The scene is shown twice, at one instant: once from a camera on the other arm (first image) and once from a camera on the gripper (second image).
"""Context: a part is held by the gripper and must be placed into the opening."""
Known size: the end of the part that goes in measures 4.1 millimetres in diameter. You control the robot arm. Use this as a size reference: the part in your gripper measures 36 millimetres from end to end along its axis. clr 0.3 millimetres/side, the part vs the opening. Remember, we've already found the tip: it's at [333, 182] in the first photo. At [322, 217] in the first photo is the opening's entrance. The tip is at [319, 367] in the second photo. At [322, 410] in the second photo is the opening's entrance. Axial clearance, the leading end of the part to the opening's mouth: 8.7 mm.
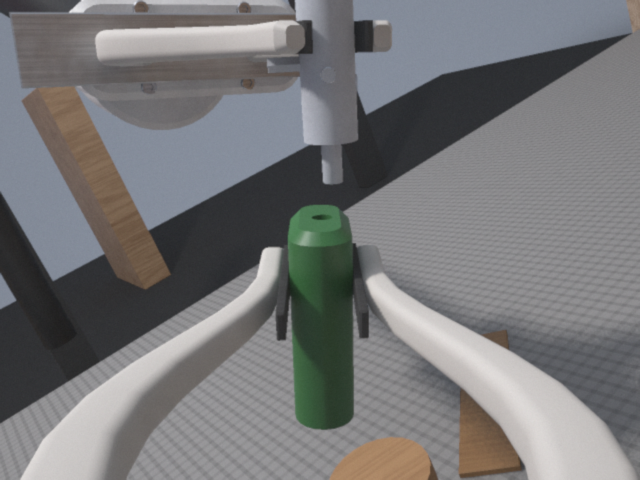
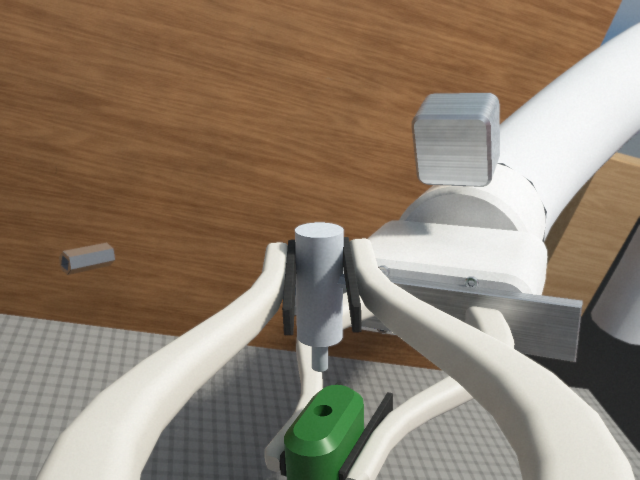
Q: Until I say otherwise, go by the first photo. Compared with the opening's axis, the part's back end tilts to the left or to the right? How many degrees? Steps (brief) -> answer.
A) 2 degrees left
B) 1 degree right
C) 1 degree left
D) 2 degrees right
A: Tip at [333, 182]
30 mm back along its center line: [325, 29]
If it were straight, that would be at [330, 29]
The difference has a component of 4.6 px to the left
At about 5.19 px/mm, that's 4.6 / 5.19 = 0.9 mm
Its back end leans asin(0.9 / 30) = 2° that way, so its tip points to the right
Answer: A
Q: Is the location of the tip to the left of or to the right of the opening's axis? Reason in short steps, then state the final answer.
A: Tip at [333, 182], opening at [322, 217]
Gap along the axis ≈ 8.7 mm
Pushed straight in, it lands at [333, 222]
Its miss has a component of 11.5 px to the right
Scale that way ≈ 4.64 px/mm
Offset = 11.5 / 4.64 = 2.5 mm
Answer: right
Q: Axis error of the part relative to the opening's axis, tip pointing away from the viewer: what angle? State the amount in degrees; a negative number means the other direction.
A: +2
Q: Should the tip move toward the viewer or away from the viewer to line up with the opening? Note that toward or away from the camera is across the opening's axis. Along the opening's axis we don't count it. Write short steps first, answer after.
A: The first photo: tip at [333, 182], opening at [322, 217]
The second photo: tip at [319, 367], opening at [322, 410]
Let g be the gap along the axis, d the offset away from the first photo's camera, and s the offset to the right in the first photo
s ≈ 2.5 mm
In the first photo it looks 7.3 mm out along the axis: 0.97 g + 0.26 d = 7.3
In the second photo it looks 10.1 mm out along the axis: 0.81 g - 0.52 d + 0.26 s = 10.1
Solving: g = 8.7 mm, d = -4.6 mm
Answer: away
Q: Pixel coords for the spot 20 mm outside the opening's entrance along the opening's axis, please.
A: [319, 125]
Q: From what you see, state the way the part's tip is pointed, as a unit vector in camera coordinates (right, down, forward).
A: [0.05, 0.95, 0.32]
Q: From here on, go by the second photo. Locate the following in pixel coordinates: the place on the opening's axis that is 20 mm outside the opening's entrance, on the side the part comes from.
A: [319, 337]
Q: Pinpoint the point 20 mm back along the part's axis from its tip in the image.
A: [319, 292]
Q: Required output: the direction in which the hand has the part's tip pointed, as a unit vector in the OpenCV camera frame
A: [0.00, 0.94, 0.33]
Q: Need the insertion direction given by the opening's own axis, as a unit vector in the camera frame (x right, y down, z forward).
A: [0.04, 0.94, 0.34]
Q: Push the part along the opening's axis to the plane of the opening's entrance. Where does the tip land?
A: [321, 398]
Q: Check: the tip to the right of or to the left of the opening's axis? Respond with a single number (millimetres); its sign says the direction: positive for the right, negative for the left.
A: -0.2
